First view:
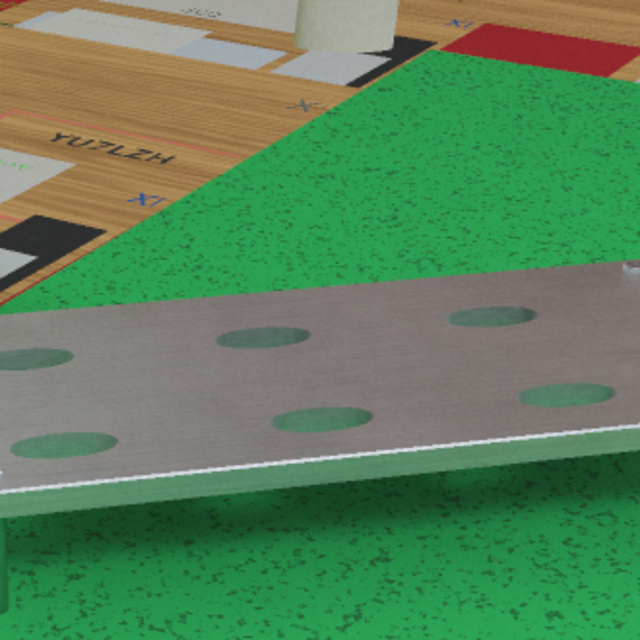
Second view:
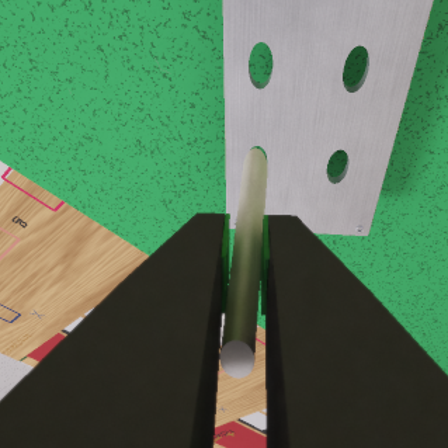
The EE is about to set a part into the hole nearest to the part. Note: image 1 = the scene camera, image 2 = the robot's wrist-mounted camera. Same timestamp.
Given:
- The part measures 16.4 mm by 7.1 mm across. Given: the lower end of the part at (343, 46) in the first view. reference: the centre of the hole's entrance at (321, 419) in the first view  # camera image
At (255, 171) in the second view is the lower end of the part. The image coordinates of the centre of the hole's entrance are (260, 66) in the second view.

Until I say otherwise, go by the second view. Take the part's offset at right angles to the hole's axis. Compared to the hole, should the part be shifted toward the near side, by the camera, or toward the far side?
Toward the near side, 1 mm.

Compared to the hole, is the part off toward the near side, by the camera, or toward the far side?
Toward the far side, 1 mm.

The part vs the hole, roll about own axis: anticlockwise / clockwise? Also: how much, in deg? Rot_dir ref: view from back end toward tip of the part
0 degrees

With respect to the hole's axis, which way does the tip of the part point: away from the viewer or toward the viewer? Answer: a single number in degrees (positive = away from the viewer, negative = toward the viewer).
-4

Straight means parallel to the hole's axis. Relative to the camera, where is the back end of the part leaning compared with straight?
Away from the camera

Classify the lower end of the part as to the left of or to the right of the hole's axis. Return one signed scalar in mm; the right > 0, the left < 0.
1

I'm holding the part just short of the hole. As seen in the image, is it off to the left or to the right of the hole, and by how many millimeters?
To the right, 1 mm
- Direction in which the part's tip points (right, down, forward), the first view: [-0.07, 0.87, 0.49]
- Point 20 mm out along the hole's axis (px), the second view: (258, 91)
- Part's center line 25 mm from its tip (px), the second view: (248, 237)
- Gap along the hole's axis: 65 mm
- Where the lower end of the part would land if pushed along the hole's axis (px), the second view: (263, 68)
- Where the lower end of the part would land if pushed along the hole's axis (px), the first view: (323, 416)
